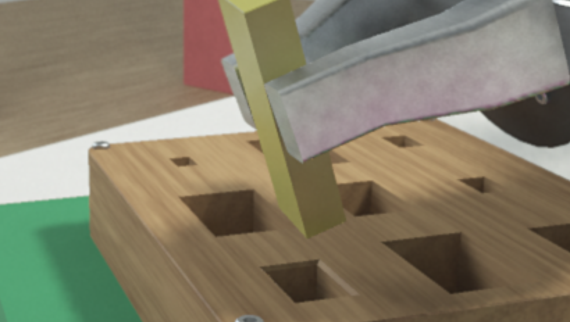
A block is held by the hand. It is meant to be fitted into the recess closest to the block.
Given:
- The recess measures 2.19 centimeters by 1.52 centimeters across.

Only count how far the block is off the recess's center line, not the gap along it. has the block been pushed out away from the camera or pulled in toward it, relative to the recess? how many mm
pushed out away from the camera, 8 mm
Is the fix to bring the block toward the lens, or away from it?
Toward the lens, 8 mm.
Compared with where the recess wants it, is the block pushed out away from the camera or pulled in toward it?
Pushed out
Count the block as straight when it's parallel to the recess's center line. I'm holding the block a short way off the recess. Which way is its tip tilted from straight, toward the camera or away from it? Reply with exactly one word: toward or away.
away
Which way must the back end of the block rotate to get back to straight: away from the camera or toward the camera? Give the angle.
Away from the camera, 15°
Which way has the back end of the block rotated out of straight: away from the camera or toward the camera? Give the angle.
Toward the camera, 15°
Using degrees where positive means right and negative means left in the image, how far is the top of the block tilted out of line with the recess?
-14°
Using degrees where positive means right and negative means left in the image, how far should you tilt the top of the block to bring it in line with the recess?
14°
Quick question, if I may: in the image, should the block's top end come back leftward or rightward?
It should come back 14° rightward.
